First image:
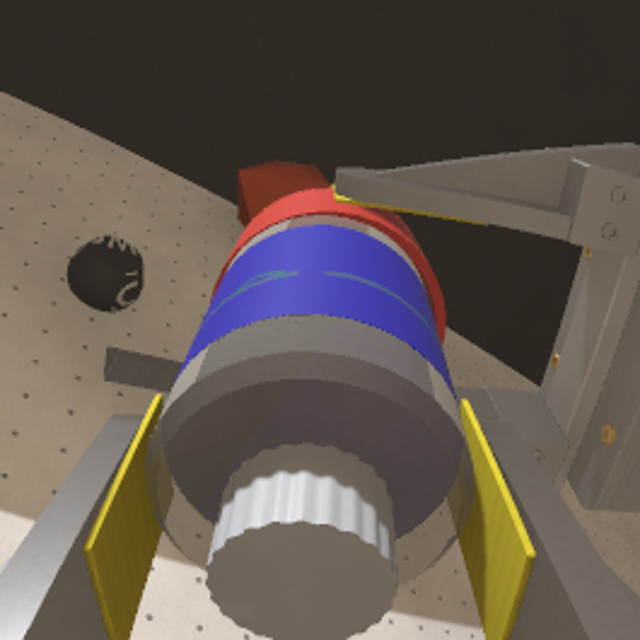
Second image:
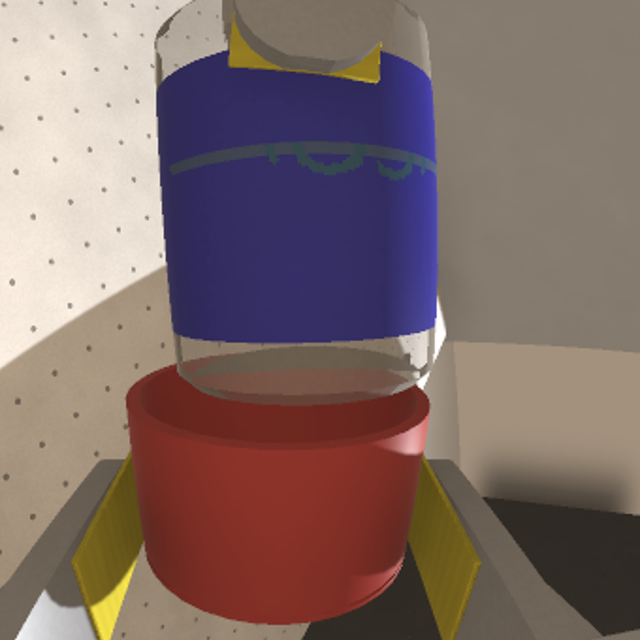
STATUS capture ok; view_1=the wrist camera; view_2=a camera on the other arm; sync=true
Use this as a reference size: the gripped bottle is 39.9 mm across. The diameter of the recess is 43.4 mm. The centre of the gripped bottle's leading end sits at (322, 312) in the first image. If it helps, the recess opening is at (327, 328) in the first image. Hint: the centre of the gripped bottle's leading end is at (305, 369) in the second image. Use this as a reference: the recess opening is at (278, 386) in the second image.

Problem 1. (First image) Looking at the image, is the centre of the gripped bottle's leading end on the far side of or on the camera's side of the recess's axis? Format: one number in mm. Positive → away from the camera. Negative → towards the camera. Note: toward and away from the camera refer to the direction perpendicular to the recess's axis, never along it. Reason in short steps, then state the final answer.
The first image: leading end at (322, 312), recess at (327, 328)
The second image: leading end at (305, 369), recess at (278, 386)
Let g be the gap along the axis, d the offset away from the first image's camera, and s the offset to the right in the first image
s ≈ -0.9 mm
In the first image it looks -3.1 mm out along the axis: 0.38 g + 0.92 d + 0.01 s = -3.1
In the second image it looks 2.9 mm out along the axis: 0.95 g - 0.04 d - 0.3 s = 2.9
Solving: g = 2.6 mm, d = -4.4 mm
Answer: -4.4

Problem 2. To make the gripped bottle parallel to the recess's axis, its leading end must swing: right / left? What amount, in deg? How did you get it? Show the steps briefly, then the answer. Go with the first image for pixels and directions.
Leading end at (322, 312)
50 mm back along its center line: (309, 483)
If it were straight, that would be at (319, 463)
The difference has a component of 9.8 px left
At about 8.24 px/mm, that's 9.8 / 8.24 = 1.2 mm
Its rear end leans asin(1.2 / 50) = 1° that way, so its leading end points right
Answer: left, 1 degree

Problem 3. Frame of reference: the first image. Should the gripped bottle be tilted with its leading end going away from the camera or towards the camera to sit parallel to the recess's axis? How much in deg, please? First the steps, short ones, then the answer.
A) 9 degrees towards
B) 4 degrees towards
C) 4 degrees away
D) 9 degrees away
If it were straight, the gripped bottle would be seen about 21° from end-on
It's seen about 25° from end-on
Its rear end leans 25 - 21 = 4° away from the camera, so its leading end points towards the camera
Answer: C
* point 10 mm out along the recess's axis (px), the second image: (279, 323)
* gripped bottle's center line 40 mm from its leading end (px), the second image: (295, 115)
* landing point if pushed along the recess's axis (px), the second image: (304, 384)
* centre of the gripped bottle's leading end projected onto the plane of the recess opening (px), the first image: (322, 308)

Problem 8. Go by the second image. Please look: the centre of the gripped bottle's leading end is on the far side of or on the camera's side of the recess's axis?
far side
